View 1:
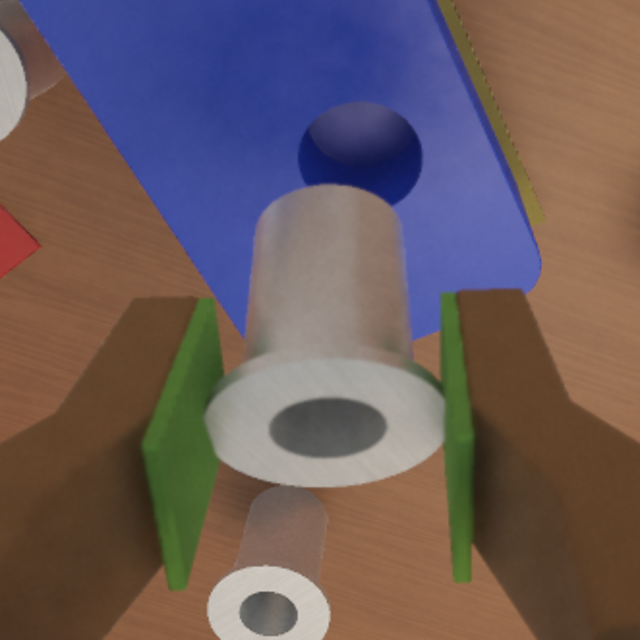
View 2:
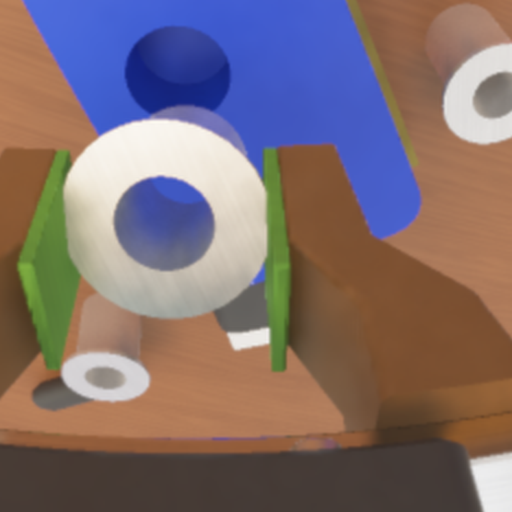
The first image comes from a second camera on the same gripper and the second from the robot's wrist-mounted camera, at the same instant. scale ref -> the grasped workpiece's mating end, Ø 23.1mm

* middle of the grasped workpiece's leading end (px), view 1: [329, 237]
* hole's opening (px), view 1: [360, 159]
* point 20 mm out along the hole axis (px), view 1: [358, 210]
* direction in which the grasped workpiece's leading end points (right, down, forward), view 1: [-0.06, -0.66, 0.75]
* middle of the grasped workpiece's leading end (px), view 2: [186, 165]
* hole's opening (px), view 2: [177, 75]
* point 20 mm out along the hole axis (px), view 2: [170, 116]
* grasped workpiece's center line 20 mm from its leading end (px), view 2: [174, 198]
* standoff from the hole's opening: 34 mm
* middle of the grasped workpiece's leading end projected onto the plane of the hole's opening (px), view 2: [196, 87]
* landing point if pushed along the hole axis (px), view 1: [338, 145]
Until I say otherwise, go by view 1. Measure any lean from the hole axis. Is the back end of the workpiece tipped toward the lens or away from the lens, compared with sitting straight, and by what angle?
Away from the lens, 16°
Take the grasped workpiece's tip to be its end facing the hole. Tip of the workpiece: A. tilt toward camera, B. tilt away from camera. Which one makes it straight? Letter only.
B
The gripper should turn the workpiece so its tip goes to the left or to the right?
So the tip goes to the right.
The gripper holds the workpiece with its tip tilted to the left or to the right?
The tip is tilted to the left.
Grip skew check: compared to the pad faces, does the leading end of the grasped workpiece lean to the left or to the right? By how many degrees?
3 degrees left
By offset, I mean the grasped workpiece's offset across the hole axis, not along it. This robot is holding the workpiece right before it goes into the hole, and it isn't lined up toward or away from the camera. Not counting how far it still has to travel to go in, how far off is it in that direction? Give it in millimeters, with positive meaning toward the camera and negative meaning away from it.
+3 mm
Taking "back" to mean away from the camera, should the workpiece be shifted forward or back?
back
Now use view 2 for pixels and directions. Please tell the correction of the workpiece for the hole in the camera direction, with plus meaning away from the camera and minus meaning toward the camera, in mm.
-2 mm
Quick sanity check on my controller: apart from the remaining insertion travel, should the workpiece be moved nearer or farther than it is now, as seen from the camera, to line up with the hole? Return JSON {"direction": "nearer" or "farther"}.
{"direction": "nearer"}
